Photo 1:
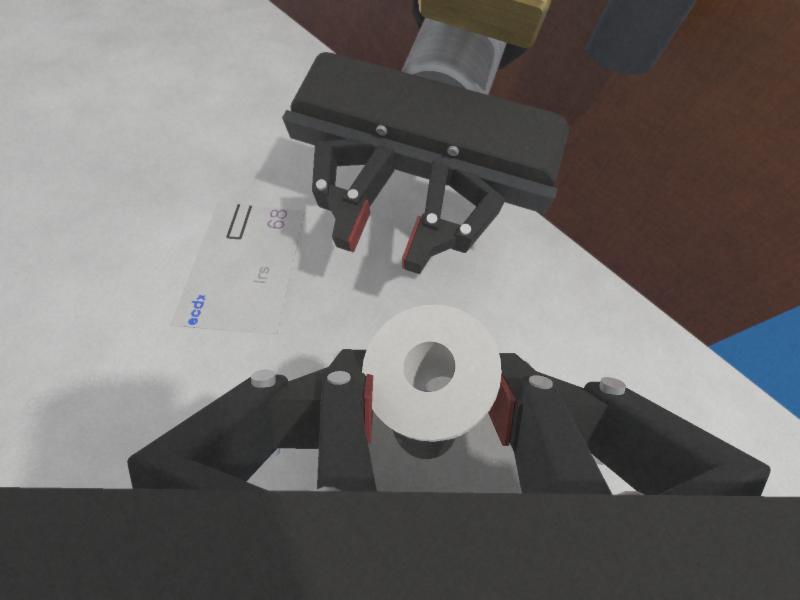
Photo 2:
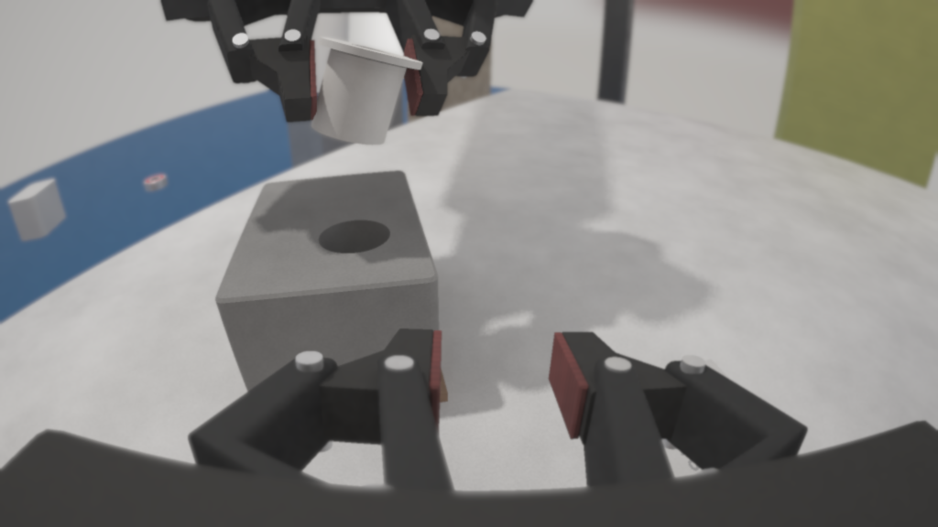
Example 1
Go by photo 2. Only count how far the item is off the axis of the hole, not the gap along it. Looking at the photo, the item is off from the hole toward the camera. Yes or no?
Yes
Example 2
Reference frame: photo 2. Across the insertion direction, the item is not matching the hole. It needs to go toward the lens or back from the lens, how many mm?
Back from the lens, 1 mm.
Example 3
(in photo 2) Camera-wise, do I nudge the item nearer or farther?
farther
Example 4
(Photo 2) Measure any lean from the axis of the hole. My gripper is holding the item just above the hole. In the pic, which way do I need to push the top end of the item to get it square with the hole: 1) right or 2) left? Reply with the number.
2
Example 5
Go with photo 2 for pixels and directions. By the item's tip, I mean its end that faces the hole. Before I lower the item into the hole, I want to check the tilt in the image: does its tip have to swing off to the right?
Yes
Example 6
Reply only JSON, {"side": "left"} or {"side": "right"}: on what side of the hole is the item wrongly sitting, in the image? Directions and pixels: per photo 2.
{"side": "right"}
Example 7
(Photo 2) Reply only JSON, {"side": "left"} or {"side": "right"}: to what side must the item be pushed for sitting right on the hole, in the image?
{"side": "left"}
